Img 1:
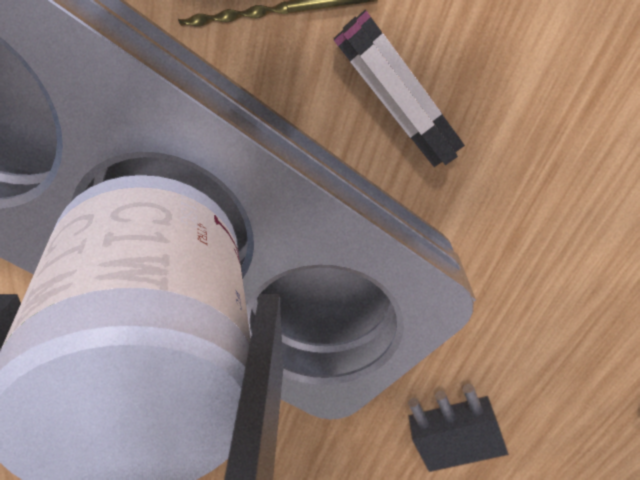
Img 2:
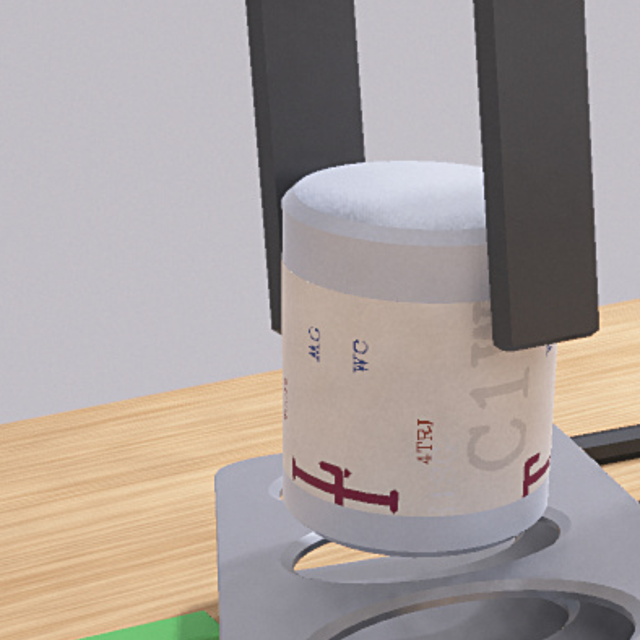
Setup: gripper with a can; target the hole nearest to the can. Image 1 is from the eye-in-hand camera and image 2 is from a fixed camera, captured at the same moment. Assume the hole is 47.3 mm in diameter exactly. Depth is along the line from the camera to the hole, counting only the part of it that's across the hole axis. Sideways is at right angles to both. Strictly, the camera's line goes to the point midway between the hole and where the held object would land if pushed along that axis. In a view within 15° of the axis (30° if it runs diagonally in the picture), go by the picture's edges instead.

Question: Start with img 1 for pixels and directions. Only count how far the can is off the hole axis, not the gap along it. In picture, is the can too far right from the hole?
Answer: No
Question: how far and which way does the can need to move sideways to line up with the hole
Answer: 1.3 mm right
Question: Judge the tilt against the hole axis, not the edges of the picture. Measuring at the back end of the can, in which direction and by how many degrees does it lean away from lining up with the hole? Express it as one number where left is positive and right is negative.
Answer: -13°
